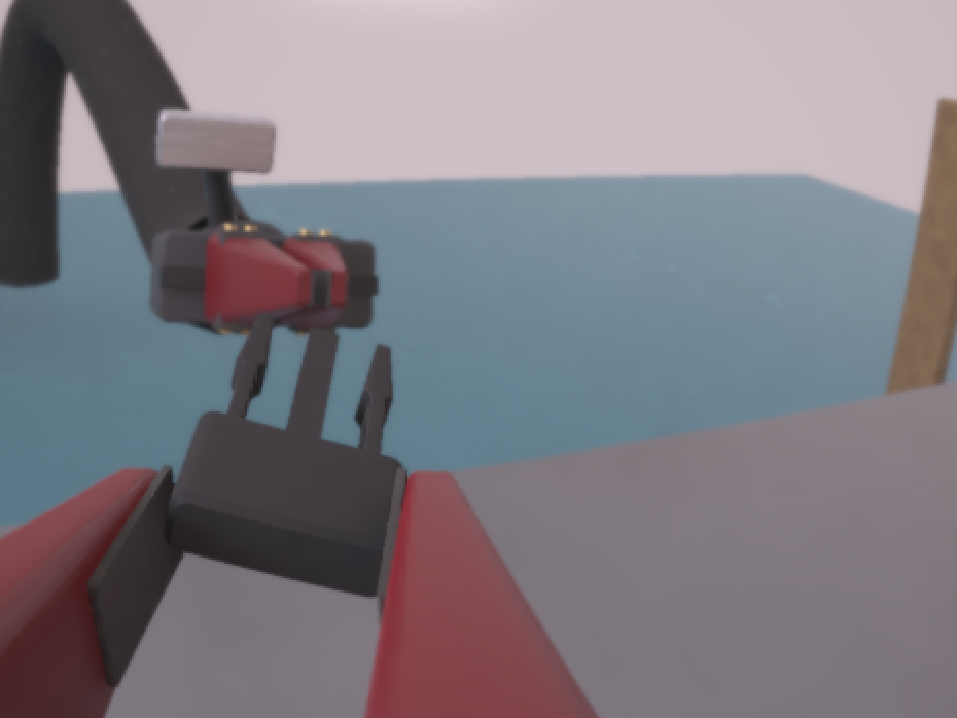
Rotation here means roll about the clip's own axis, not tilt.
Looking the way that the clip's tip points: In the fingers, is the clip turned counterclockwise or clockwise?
clockwise
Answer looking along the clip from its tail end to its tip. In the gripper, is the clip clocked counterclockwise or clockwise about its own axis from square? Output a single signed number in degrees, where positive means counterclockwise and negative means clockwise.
-18
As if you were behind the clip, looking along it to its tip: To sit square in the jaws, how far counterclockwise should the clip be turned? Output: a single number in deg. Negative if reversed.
18
